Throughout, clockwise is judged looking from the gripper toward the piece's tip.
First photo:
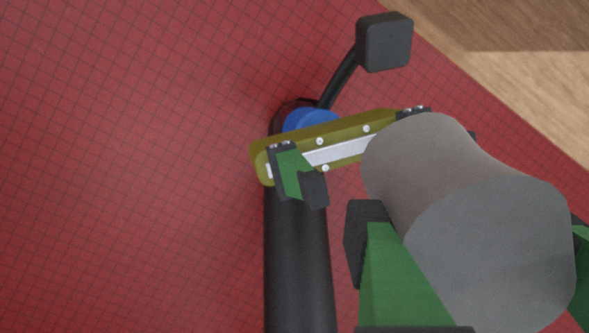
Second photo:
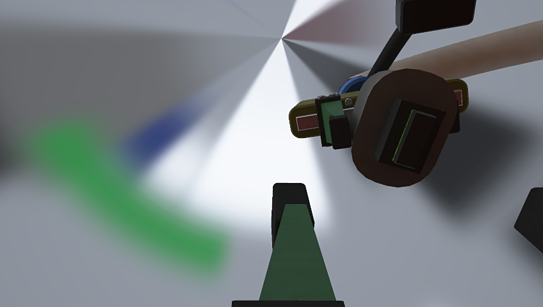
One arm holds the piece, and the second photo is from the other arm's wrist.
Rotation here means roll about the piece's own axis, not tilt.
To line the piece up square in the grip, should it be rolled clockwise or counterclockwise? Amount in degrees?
clockwise, 26°
